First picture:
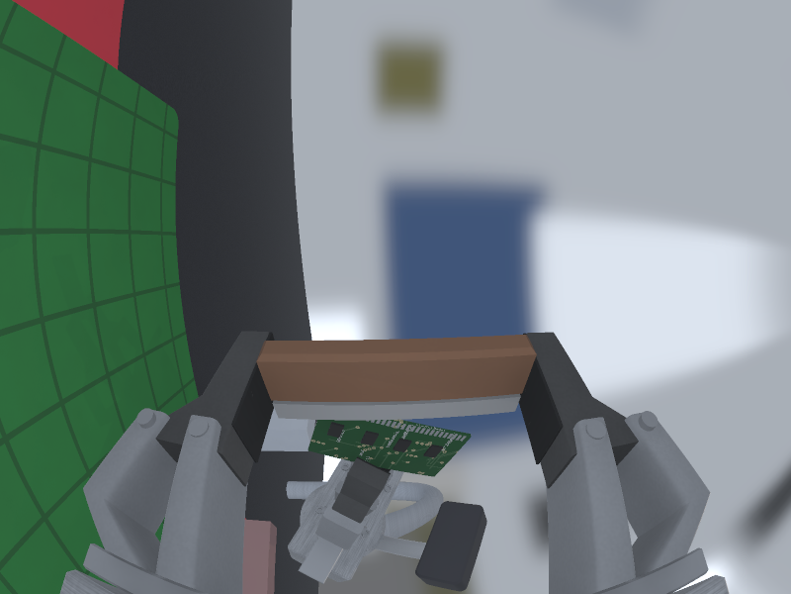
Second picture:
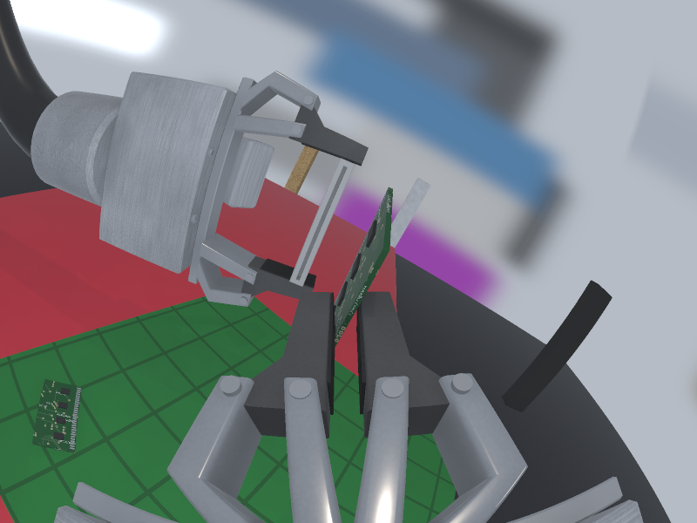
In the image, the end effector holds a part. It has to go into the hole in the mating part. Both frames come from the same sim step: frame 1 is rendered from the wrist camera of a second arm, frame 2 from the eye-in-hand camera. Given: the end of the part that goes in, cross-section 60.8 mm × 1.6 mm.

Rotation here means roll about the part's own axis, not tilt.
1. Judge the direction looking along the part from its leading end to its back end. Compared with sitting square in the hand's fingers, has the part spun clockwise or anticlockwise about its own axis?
Anticlockwise
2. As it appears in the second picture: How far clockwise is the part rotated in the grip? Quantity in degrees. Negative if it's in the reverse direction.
19
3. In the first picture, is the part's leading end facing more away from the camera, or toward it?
Toward
